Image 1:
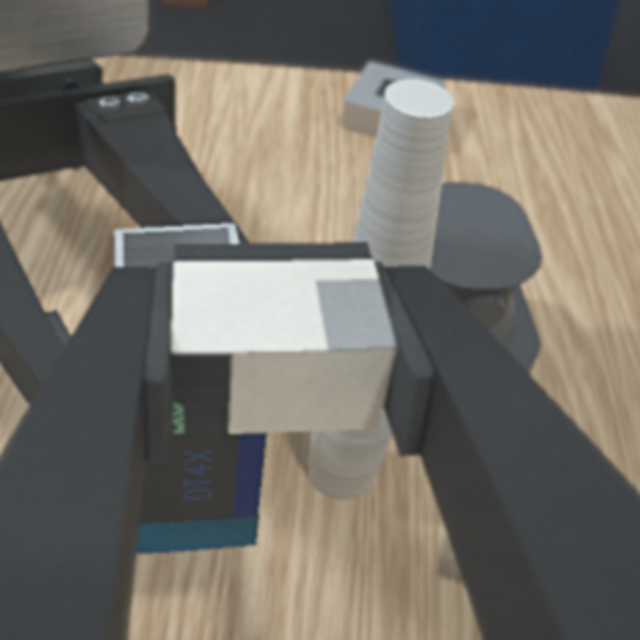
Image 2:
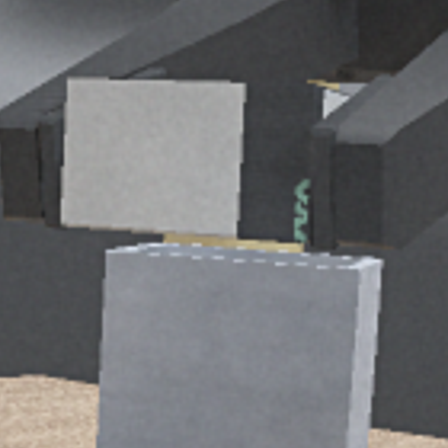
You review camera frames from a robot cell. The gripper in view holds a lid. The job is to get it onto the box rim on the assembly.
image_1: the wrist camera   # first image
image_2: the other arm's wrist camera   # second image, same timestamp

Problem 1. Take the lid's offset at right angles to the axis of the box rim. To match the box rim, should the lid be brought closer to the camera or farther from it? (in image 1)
Farther

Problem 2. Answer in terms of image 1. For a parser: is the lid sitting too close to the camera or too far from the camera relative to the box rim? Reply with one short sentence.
It is too close to the camera.
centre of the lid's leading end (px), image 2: (212, 231)
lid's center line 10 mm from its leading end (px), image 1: (277, 314)
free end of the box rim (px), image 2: (250, 254)
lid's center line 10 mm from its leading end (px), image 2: (218, 120)

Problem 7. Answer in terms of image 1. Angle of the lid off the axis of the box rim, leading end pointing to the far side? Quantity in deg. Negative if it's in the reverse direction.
0.0
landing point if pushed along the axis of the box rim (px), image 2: (212, 233)

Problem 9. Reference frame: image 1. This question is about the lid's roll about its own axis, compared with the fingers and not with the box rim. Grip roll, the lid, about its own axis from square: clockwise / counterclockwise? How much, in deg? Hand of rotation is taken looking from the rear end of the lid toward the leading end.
0.7° counterclockwise

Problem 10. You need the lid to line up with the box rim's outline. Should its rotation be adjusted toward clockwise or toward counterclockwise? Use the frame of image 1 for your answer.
It should be adjusted toward counterclockwise.

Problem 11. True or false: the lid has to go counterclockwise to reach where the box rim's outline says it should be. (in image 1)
True.
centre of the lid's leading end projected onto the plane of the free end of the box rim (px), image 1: (271, 377)
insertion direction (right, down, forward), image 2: [-0.05, 0.99, 0.09]
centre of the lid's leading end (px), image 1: (271, 376)

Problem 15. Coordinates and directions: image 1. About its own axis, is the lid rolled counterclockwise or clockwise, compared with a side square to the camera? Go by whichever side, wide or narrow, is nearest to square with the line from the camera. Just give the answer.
counterclockwise
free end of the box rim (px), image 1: (178, 253)
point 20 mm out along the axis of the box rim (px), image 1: (176, 126)
